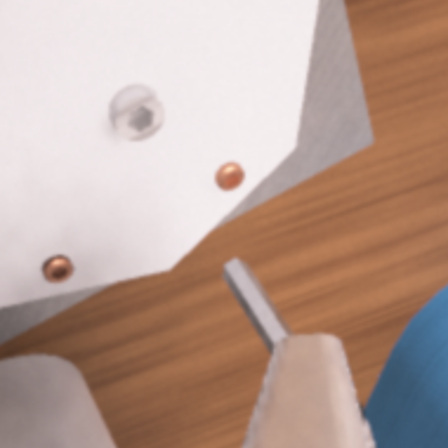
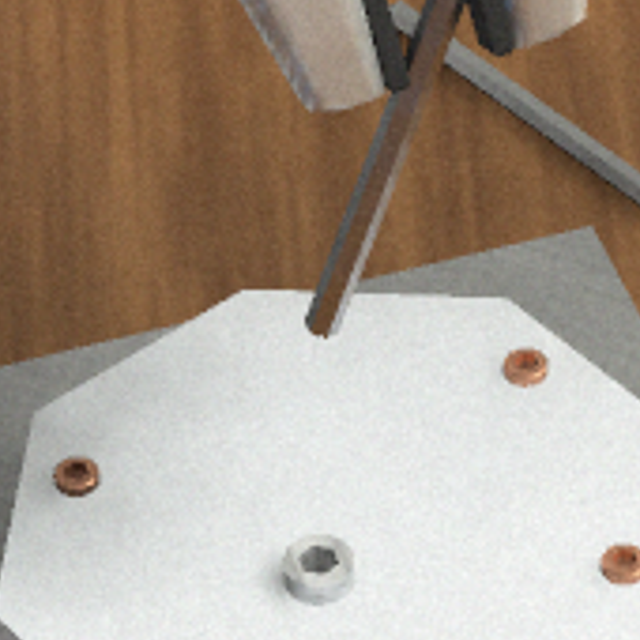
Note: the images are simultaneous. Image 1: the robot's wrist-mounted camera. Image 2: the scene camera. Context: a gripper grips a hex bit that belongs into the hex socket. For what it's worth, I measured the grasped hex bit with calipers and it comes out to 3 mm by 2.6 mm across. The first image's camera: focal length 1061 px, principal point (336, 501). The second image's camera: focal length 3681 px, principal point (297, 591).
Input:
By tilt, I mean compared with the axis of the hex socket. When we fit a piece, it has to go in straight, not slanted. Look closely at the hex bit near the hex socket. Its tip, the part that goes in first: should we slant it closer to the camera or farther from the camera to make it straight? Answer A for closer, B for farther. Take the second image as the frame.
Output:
B
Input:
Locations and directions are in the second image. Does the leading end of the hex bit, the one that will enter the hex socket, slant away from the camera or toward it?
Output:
toward
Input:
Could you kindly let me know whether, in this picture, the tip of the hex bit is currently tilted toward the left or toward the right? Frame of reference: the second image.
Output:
The tip is tilted toward the left.
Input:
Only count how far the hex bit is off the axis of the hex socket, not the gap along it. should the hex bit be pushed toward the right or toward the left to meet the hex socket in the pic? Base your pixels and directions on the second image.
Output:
toward the left
